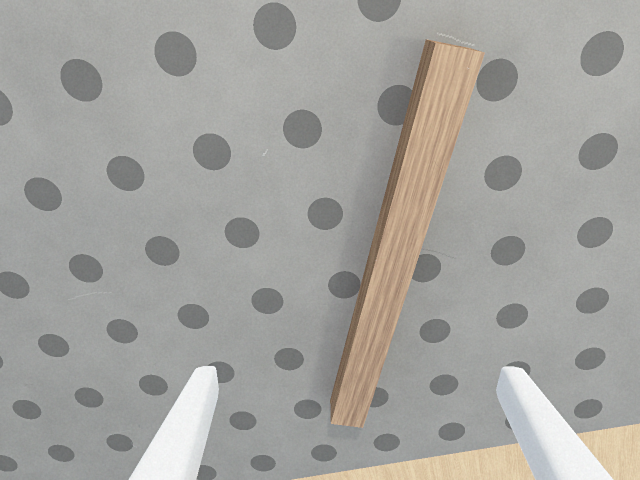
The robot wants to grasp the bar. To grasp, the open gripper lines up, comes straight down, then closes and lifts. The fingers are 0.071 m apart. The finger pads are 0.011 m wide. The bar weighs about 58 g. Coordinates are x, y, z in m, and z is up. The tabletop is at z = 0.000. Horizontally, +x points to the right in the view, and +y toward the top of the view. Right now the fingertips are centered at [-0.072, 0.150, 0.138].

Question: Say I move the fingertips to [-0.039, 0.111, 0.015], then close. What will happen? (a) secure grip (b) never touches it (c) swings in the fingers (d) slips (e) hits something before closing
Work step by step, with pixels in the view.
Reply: Open fingertips: [332, 262] and [465, 263]
Their height above the table: 0.015 m
Way in: clear.
The fingers overlap it by 0.005 m from their tips.
Width at the pads: 0.023 m
Once gripped, the pads press on it about 10° from head-on.
Weight: about 58 g
Center of mass: [388, 268], 0.007 m horizontally from the middle of where it's gripped
The pads can hold that.
Answer: a
